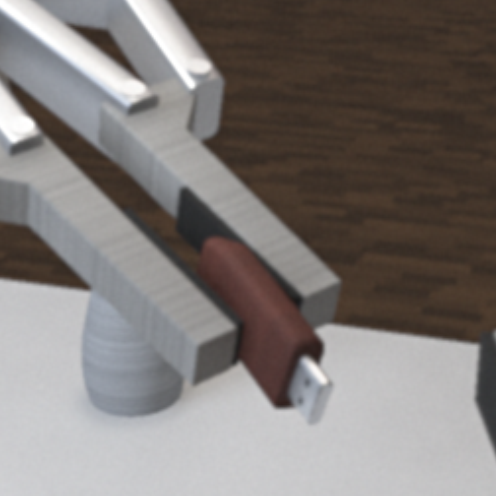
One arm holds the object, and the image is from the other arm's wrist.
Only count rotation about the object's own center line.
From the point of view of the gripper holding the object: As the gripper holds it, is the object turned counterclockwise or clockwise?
counterclockwise
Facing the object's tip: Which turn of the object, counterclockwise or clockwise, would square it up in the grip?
counterclockwise
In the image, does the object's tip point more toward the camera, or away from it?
toward
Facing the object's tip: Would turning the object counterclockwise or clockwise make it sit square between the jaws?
counterclockwise
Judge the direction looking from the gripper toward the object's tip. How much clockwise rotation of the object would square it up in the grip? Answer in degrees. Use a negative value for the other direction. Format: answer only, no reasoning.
14
